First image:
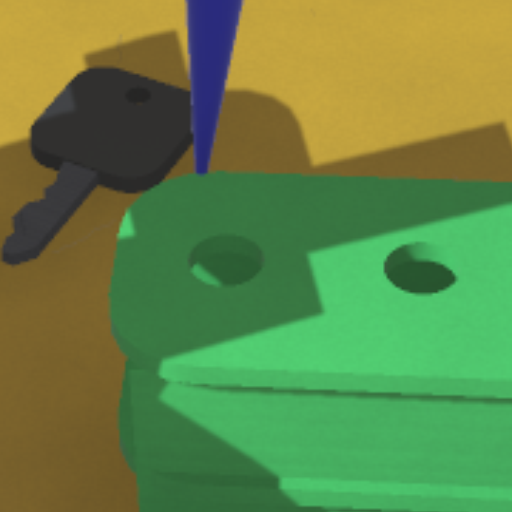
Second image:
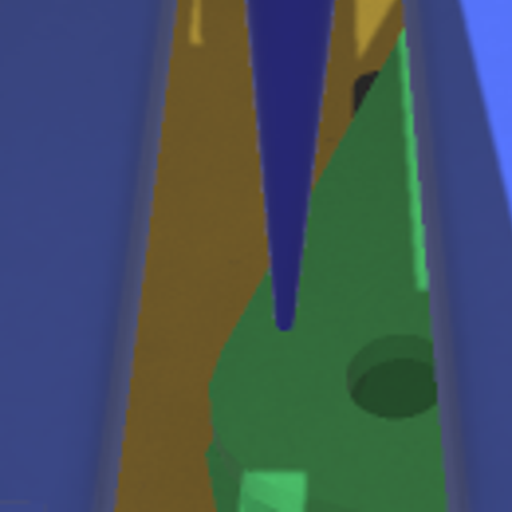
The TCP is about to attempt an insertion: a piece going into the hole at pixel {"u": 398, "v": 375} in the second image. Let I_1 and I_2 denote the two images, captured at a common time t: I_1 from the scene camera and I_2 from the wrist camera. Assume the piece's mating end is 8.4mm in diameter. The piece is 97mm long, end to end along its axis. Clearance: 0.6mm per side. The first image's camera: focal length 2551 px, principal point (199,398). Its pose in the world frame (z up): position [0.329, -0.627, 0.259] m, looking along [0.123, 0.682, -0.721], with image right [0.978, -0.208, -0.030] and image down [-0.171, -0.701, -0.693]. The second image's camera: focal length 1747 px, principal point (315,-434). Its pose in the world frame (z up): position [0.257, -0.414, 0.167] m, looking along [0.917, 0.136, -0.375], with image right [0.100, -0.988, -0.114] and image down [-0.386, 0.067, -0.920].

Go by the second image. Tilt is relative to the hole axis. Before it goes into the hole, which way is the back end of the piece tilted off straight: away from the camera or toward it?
The back end is tilted 2° away from the camera.
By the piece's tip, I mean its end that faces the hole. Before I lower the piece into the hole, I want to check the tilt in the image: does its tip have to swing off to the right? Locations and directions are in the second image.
Yes
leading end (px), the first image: (201,169)
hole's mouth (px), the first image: (226,260)
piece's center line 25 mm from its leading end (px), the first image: (212,27)
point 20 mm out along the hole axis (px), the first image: (222,138)
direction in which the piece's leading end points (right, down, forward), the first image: [-0.05, 0.61, 0.79]
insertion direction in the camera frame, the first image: [0.03, 0.69, 0.72]
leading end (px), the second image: (284,324)
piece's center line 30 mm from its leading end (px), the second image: (289,39)
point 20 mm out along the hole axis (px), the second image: (375,203)
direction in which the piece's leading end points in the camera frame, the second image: [-0.02, 0.94, 0.34]
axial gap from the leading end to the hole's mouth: 7 mm
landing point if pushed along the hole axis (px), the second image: (294,384)
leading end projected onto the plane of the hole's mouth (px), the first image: (203,212)
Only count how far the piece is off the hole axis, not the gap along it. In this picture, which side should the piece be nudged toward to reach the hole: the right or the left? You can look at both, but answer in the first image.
It should be nudged toward the right.
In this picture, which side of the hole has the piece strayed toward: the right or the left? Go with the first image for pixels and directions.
It has strayed toward the left.
